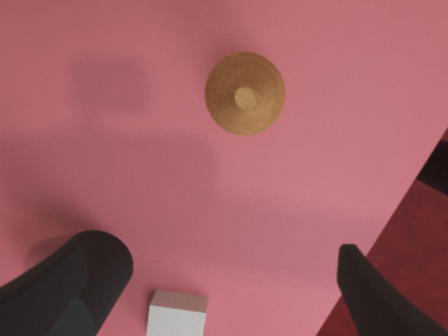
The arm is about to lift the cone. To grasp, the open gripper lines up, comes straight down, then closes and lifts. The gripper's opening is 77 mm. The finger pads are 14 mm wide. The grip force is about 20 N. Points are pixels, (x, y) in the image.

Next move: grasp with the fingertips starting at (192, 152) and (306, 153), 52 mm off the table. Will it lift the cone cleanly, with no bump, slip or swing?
No
